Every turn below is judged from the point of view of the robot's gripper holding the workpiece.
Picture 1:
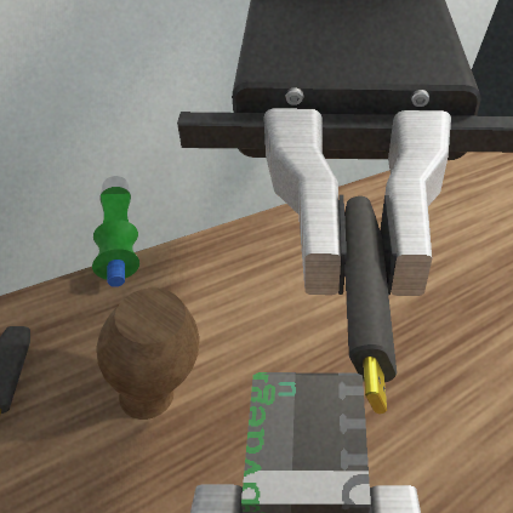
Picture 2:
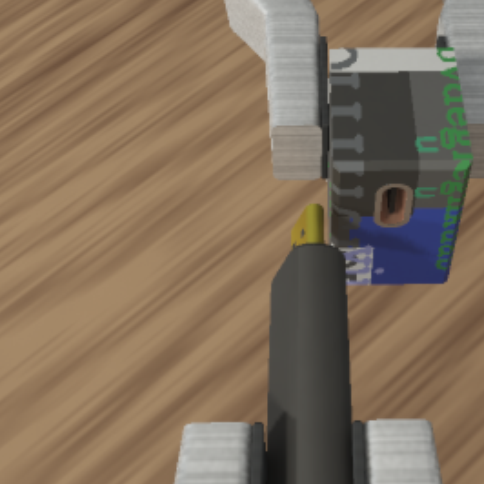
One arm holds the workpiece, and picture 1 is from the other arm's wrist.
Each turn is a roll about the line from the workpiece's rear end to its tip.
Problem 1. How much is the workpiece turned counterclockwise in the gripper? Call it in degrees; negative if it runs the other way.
-19
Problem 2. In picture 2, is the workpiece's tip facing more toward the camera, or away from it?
Away
